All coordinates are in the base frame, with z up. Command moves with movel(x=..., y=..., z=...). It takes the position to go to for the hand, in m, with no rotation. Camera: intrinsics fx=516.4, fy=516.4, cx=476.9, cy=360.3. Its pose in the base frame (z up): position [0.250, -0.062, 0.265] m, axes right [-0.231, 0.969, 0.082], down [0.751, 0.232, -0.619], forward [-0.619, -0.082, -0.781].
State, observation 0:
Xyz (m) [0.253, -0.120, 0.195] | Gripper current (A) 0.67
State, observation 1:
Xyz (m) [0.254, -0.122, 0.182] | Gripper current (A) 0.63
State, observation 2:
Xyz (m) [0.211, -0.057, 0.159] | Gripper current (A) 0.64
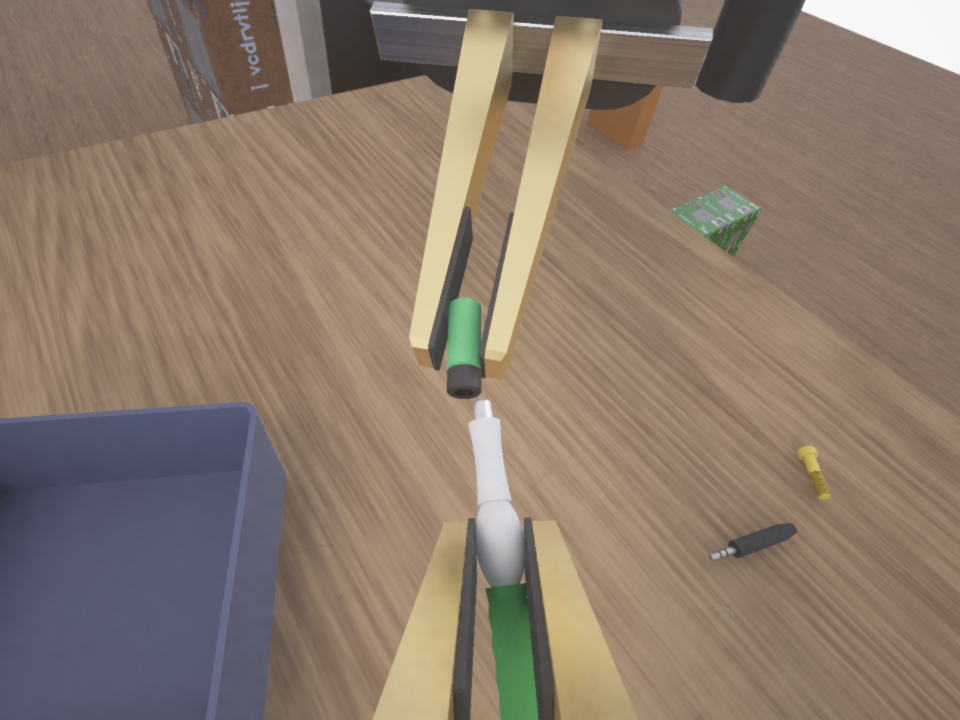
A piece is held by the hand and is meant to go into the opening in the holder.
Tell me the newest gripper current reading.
0.64 A
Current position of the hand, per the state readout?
[0.211, -0.057, 0.159]
